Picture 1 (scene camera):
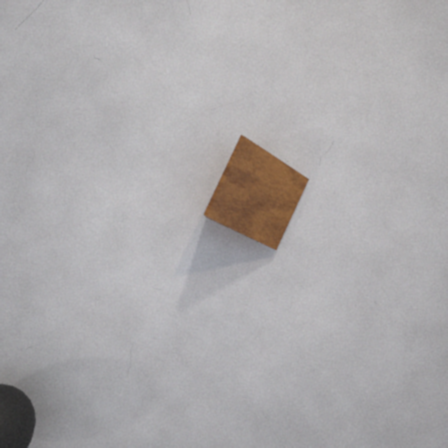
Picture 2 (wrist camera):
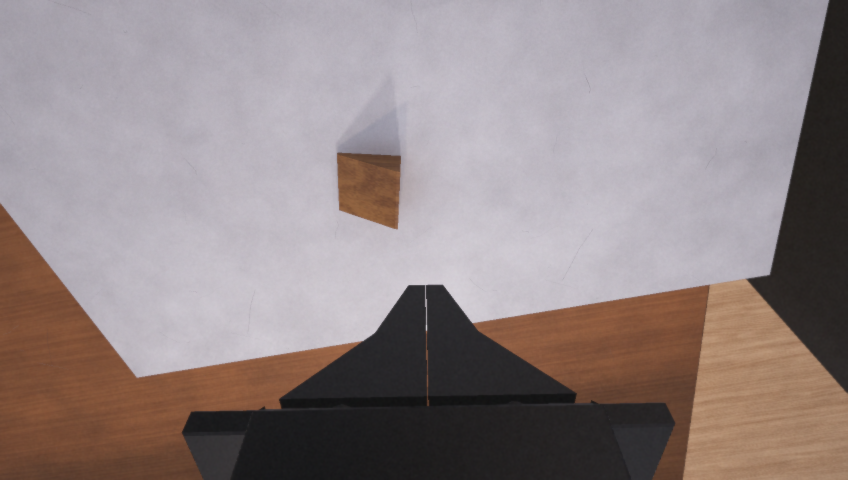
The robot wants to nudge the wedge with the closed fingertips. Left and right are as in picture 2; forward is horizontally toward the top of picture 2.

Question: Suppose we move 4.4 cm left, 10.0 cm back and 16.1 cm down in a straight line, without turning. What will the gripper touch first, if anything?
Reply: Nothing
